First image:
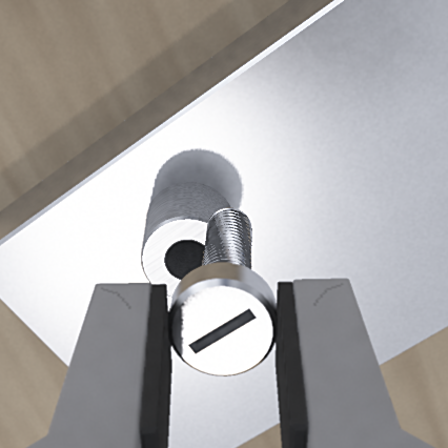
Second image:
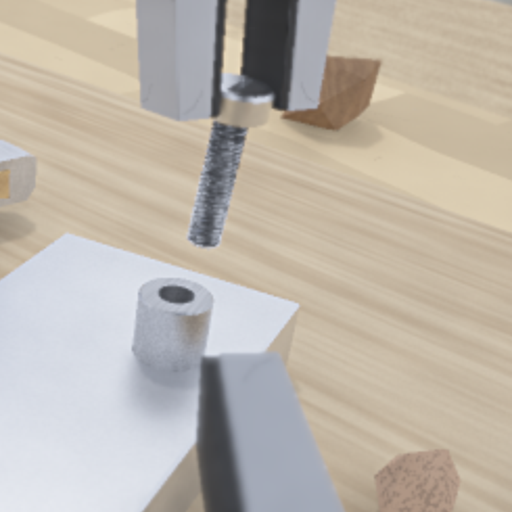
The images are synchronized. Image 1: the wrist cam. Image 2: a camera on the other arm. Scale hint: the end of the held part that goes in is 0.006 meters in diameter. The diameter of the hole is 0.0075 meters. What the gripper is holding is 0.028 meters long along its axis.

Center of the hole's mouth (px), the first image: x=187, y=260
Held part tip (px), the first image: x=229, y=227
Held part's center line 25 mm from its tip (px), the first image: x=222, y=318
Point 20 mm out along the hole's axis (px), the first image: x=184, y=329
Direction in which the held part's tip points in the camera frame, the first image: [0.03, -0.44, 0.90]
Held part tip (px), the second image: x=203, y=241
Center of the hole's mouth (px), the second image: x=176, y=294
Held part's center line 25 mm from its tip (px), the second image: x=235, y=102
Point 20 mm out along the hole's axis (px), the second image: x=189, y=200
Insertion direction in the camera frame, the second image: [-0.08, 0.84, 0.54]
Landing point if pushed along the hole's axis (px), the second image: x=188, y=338
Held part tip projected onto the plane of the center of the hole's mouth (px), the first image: x=227, y=169

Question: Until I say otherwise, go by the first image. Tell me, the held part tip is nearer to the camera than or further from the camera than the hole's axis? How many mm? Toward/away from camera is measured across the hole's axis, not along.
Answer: Nearer, 15 mm

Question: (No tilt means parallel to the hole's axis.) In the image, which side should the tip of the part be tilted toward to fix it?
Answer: Left

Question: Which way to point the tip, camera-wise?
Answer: Toward the camera.

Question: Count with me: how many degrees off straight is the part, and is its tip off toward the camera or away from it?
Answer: 4 degrees, away from the camera.
